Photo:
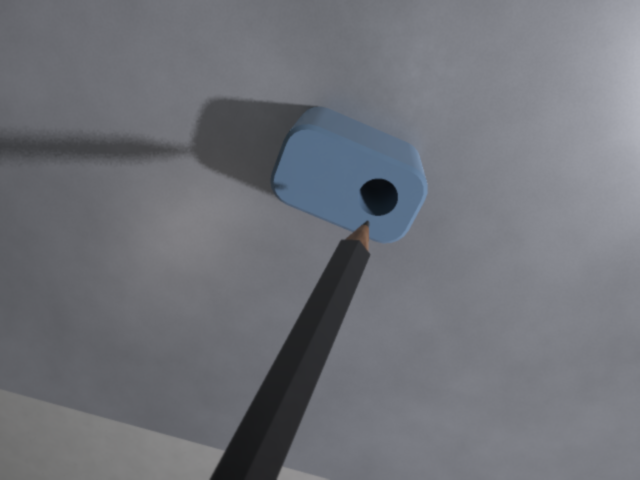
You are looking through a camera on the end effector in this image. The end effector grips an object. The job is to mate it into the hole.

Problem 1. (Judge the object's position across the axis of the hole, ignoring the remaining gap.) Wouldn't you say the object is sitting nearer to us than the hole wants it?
Yes

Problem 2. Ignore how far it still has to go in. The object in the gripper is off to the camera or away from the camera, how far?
To the camera, 1.1 mm.

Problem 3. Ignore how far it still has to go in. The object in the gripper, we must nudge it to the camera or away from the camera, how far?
Away from the camera, 1.1 mm.

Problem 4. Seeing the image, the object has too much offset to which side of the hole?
The left

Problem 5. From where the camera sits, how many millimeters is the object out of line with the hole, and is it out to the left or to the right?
3.1 mm, to the left

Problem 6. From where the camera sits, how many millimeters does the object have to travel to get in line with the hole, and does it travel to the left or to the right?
3.1 mm, to the right

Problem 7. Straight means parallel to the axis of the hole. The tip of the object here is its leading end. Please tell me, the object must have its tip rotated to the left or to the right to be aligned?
To the left.

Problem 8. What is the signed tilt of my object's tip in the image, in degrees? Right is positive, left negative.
10.8°

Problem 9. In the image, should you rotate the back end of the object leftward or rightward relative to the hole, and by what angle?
Rightward, 10.8°

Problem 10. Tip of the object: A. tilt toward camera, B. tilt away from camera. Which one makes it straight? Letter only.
B

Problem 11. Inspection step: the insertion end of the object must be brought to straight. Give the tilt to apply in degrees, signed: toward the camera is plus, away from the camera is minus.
-4.3°

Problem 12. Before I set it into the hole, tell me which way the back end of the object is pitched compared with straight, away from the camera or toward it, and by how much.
Away from the camera by 4.3°
